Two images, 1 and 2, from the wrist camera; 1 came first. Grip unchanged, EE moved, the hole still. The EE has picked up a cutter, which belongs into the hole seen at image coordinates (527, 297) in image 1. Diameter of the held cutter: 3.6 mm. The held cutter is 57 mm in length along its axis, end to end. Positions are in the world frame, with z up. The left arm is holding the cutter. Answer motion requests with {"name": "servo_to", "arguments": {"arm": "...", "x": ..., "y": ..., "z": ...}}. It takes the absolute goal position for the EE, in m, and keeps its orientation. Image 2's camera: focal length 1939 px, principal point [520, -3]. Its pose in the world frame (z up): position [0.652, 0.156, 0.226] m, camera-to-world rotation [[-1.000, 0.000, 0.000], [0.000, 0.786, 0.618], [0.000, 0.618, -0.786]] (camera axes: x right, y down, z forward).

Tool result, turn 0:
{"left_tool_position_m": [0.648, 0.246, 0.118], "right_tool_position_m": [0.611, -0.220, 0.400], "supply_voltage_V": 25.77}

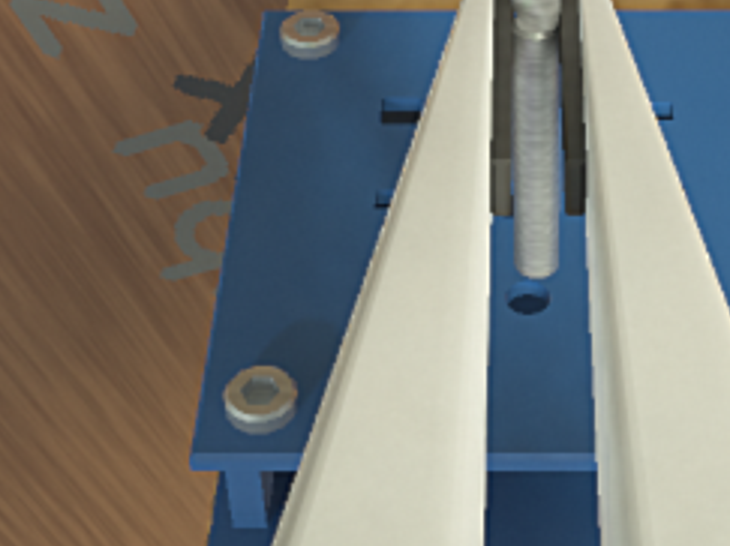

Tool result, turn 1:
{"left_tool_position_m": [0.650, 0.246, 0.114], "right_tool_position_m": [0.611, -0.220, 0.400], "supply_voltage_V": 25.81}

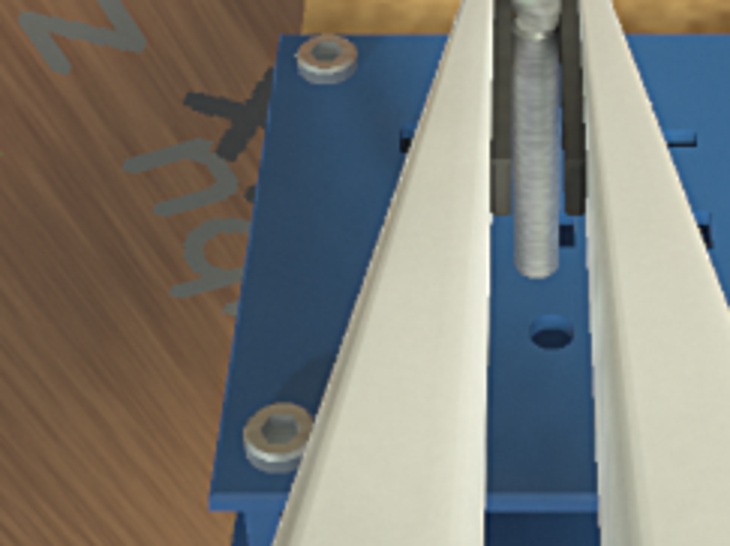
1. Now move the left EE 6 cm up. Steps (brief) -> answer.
Now at [0.650, 0.246, 0.114]
Move by [0.000, 0.000, 0.060]
x: 0.650 + 0.000 = 0.650
y: 0.246 + 0.000 = 0.246
z: 0.114 + 0.060 = 0.174
=> {"name": "servo_to", "arguments": {"arm": "left", "x": 0.650, "y": 0.246, "z": 0.174}}
